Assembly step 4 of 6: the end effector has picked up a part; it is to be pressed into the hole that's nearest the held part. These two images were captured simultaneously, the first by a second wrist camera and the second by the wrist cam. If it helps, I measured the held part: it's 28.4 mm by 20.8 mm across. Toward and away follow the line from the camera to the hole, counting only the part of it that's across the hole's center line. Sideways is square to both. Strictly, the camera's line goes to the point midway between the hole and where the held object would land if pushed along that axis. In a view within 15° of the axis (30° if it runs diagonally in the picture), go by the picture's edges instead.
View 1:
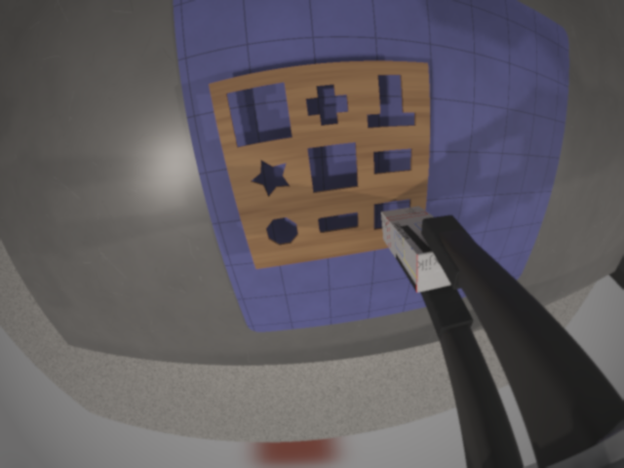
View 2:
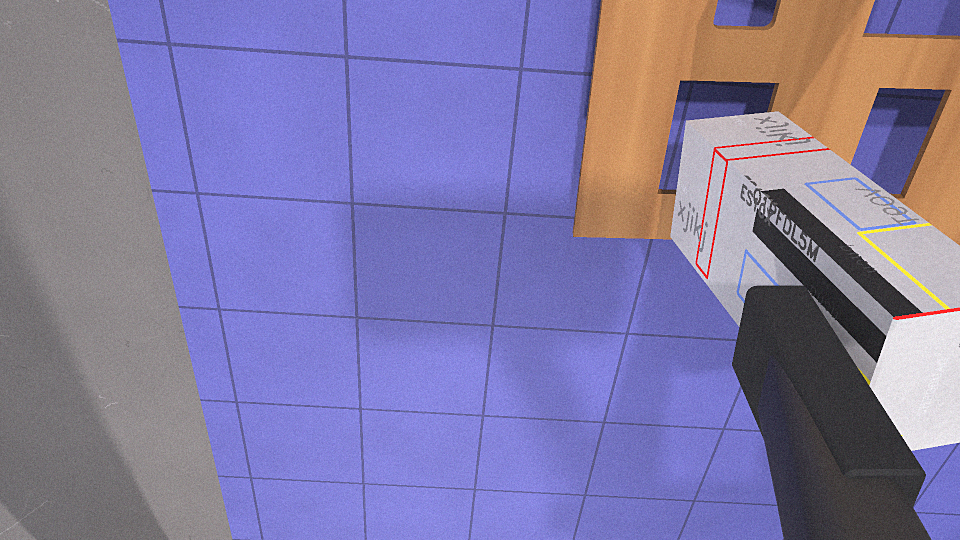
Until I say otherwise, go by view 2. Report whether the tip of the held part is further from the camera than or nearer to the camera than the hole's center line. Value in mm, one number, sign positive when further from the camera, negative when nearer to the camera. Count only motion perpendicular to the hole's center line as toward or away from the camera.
1.4
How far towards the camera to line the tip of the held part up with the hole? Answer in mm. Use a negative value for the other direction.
1.4
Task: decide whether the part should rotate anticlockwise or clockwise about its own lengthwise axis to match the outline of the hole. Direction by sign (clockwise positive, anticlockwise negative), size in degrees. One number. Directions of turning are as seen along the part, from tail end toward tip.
2
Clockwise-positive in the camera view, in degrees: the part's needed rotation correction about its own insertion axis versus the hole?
2°
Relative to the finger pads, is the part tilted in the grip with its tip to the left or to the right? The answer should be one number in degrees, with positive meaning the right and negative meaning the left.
-11
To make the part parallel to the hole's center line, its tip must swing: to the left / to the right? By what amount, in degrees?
Right, 12 degrees
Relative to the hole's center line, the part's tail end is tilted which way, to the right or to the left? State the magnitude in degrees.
Right, 12 degrees
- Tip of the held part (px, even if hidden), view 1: (401, 222)
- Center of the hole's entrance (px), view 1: (392, 214)
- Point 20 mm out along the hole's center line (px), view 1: (402, 228)
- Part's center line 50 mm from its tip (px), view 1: (428, 252)
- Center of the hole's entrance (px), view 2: (715, 141)
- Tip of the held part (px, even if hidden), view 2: (721, 175)
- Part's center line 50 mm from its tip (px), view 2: (853, 307)
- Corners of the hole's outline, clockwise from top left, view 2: (680, 80), (779, 83), (747, 196), (657, 193)
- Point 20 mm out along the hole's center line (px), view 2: (737, 187)
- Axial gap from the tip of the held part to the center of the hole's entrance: 11.5 mm
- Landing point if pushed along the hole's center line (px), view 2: (709, 149)
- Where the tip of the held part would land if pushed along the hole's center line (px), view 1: (395, 215)
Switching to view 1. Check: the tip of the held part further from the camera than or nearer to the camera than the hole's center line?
Further
